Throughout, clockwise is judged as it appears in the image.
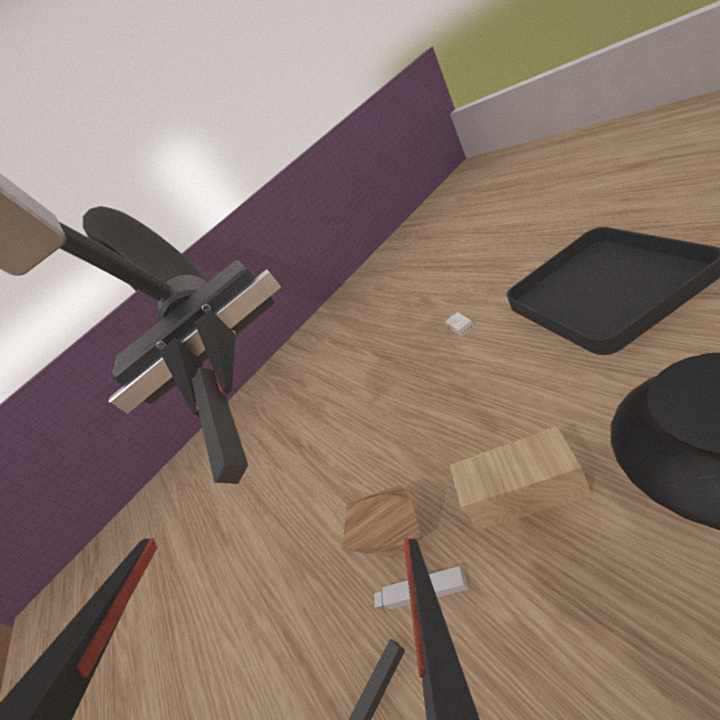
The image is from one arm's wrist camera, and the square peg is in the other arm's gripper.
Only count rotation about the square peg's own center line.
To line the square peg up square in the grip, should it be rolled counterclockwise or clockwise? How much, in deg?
26.2° clockwise
